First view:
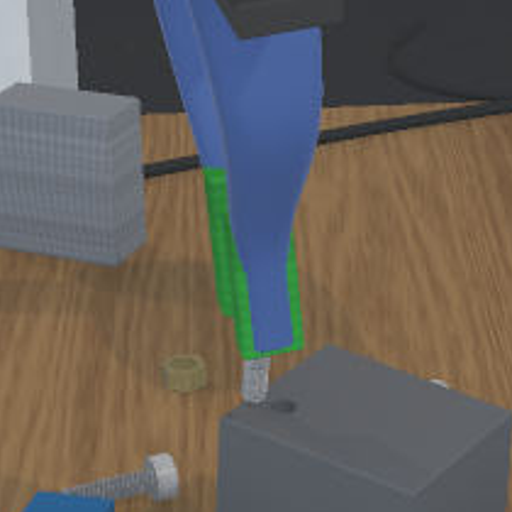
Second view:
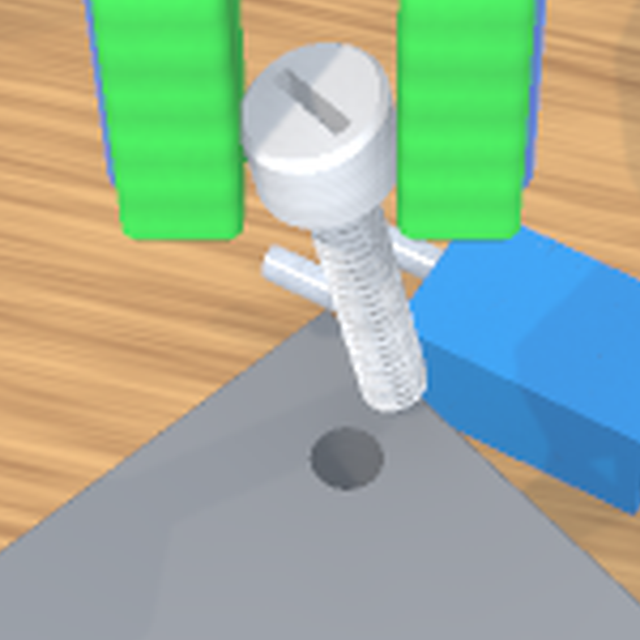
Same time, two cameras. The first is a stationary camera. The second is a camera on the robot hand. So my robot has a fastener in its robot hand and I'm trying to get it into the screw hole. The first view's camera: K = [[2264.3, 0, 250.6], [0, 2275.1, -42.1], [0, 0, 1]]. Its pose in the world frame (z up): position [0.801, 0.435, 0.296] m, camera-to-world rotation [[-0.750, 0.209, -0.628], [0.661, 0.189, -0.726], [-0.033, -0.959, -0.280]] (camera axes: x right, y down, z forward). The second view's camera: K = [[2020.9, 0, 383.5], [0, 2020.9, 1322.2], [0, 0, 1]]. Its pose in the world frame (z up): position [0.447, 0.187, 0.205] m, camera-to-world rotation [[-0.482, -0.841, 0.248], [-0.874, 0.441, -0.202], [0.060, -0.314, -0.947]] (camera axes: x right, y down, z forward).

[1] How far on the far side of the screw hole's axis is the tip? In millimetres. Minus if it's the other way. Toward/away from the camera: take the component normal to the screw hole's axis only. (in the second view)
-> +5.3
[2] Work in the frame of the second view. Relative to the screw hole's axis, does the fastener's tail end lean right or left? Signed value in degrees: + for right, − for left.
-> -12
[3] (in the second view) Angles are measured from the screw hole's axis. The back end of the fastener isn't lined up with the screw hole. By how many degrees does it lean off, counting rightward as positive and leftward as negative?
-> -12°
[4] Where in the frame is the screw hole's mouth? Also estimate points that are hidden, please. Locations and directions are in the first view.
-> [283, 406]
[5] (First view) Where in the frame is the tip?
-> [253, 394]
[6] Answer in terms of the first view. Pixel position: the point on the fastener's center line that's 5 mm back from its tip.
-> [255, 375]
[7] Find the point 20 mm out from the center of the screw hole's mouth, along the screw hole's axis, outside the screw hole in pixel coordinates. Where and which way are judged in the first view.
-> [287, 315]
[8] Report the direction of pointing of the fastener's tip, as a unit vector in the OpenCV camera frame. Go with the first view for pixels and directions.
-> [-0.08, 0.86, 0.51]
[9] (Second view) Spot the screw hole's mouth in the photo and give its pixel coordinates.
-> [346, 458]
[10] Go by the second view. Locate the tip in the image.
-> [394, 384]
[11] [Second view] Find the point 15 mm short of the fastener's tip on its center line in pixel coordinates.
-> [347, 222]
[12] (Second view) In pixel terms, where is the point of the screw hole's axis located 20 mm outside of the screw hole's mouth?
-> [341, 239]
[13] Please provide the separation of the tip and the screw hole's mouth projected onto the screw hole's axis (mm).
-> 1.2
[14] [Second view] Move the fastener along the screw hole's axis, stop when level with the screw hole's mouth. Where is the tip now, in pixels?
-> [394, 395]
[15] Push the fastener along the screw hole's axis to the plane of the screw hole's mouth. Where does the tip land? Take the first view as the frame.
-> [253, 400]
